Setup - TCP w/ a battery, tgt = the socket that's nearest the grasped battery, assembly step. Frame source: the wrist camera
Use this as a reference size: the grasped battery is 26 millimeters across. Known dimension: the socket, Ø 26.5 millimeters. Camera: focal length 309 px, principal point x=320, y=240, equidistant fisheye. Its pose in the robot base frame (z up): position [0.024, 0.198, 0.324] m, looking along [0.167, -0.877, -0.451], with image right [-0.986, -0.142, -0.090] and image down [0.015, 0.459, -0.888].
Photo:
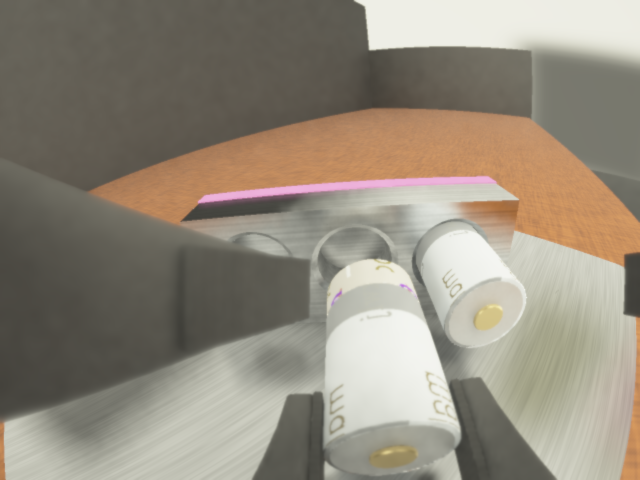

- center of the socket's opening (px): x=355, y=264
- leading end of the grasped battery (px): x=370, y=295
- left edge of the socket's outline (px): x=317, y=270
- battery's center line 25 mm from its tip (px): x=380, y=358
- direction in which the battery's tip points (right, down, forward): [0.03, -0.45, 0.89]
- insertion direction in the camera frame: [0.03, -0.45, 0.89]

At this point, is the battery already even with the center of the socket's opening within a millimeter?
no
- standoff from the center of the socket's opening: 17.8 mm
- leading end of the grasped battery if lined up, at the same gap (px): x=359, y=295
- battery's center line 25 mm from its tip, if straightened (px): x=380, y=358
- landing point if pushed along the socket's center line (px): x=365, y=264

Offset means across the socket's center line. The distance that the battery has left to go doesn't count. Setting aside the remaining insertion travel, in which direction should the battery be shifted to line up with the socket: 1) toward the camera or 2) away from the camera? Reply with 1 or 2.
1

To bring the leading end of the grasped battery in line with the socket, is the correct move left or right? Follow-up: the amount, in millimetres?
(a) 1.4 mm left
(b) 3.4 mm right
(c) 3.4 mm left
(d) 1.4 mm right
c

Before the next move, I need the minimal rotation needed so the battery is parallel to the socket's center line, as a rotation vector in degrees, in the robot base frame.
[0, 0, 0]

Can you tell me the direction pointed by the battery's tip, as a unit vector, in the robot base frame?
[0.11, -0.99, 0.00]

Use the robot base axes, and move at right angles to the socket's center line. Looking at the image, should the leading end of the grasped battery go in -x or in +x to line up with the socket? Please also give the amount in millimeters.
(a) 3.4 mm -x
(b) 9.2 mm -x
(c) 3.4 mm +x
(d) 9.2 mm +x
c

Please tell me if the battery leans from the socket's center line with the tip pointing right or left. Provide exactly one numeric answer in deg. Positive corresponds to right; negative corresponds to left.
0
